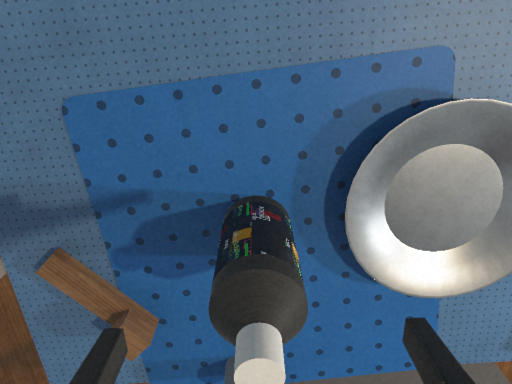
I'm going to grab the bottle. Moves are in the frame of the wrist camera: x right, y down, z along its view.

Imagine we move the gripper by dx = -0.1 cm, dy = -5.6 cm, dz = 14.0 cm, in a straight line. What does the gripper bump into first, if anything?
Nothing

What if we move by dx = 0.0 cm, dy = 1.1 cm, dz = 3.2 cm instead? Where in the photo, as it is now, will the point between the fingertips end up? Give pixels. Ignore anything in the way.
(262, 330)

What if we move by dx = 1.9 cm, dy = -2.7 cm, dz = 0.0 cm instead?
(315, 260)

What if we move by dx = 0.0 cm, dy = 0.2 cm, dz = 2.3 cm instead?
(263, 317)

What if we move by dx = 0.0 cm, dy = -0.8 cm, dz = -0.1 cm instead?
(264, 312)

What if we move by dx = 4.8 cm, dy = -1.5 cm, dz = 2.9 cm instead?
(370, 277)
